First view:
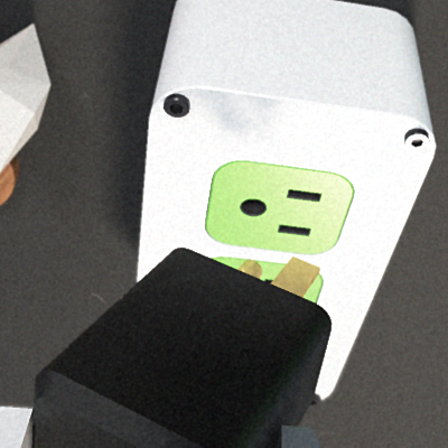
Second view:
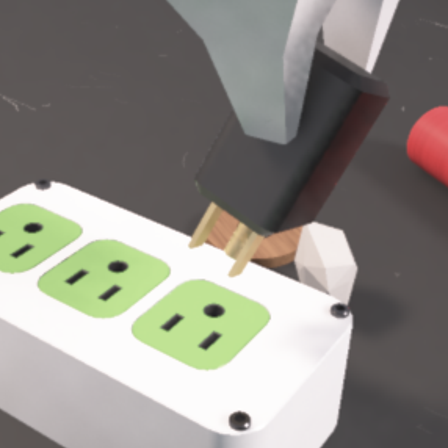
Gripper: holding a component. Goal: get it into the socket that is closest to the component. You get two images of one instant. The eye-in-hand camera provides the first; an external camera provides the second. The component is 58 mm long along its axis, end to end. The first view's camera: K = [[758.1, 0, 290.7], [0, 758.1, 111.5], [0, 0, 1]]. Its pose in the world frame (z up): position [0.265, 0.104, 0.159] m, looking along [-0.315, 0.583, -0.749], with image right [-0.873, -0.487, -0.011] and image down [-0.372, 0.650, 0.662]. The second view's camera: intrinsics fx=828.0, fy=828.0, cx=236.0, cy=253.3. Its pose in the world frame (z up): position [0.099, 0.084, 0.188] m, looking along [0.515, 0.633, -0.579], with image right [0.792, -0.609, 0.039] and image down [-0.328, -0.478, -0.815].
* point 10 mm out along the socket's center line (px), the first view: (276, 244)
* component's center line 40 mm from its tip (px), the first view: (179, 405)
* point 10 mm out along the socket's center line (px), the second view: (202, 292)
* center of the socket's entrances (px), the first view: (277, 210)
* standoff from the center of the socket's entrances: 23.6 mm
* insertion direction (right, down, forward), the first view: [0.01, -0.66, 0.75]
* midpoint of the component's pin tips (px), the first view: (278, 278)
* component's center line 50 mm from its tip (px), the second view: (323, 87)
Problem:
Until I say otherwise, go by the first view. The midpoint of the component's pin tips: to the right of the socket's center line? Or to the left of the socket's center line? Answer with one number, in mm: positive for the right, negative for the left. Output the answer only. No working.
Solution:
0.6
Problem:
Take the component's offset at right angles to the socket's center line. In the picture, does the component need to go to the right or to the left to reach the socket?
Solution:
It needs to go to the left.
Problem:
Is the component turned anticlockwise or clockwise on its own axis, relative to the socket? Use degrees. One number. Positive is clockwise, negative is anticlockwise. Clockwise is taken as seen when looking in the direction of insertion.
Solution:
-3
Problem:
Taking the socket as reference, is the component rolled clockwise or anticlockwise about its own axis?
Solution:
anticlockwise
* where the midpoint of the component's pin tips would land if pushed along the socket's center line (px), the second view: (219, 329)
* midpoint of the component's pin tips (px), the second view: (222, 258)
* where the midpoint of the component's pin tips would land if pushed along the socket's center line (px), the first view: (281, 194)
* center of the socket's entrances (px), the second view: (201, 321)
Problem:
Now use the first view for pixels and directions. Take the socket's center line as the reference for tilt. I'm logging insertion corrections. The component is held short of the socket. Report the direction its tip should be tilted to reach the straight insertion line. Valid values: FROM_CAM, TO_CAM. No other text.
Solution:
TO_CAM
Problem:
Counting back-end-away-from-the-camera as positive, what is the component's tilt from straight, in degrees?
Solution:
-20 degrees
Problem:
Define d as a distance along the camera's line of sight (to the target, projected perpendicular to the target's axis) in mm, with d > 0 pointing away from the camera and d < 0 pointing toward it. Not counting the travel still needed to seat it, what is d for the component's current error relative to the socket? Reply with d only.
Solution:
-5.7
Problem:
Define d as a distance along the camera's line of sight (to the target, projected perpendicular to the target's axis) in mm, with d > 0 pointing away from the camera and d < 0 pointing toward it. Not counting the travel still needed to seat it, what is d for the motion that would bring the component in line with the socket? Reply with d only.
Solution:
5.7
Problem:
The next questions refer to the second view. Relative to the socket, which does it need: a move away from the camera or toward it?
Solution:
away
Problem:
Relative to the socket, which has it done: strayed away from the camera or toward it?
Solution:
toward
